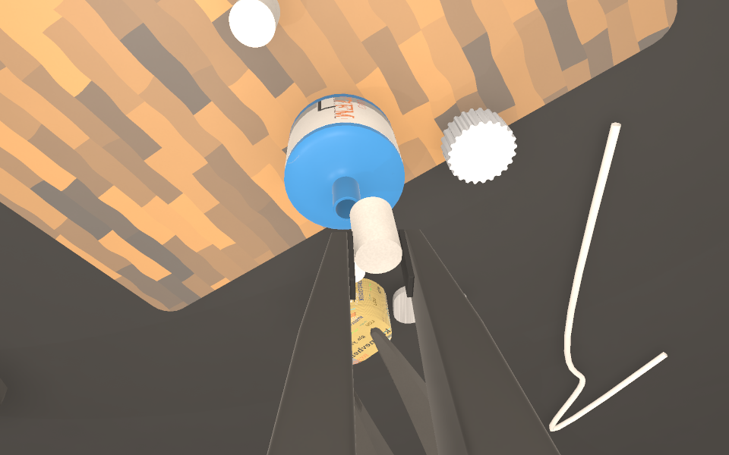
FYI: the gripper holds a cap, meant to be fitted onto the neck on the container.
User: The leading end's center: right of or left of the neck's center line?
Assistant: Right
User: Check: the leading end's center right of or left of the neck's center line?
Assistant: Right
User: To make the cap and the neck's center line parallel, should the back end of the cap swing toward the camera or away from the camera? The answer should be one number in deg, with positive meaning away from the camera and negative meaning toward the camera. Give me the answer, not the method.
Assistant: -2.6
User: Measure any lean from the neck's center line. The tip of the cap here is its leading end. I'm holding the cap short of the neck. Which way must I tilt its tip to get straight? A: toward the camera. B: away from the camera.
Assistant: B
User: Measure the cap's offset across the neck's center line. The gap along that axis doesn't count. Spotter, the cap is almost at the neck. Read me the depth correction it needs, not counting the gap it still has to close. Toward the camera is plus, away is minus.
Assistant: -1 mm
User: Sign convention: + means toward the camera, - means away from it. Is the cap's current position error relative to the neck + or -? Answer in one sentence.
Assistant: The error is +.
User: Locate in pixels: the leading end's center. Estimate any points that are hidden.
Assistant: (370, 213)
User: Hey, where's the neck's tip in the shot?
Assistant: (347, 209)
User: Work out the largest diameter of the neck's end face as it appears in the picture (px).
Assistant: 29 px
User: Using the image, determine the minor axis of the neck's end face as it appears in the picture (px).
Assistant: 23 px
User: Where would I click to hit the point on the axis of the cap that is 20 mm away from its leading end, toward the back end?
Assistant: (377, 248)
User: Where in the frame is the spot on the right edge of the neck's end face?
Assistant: (361, 207)
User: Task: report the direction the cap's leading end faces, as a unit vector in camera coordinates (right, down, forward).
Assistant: [-0.11, -0.64, 0.76]
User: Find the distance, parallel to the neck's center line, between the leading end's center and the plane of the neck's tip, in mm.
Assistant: 7 mm
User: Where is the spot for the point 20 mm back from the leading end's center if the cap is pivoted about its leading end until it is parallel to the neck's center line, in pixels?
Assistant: (376, 246)
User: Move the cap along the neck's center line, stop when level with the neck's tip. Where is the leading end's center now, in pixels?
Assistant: (369, 204)
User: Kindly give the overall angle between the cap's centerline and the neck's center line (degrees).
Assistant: 2.8 degrees
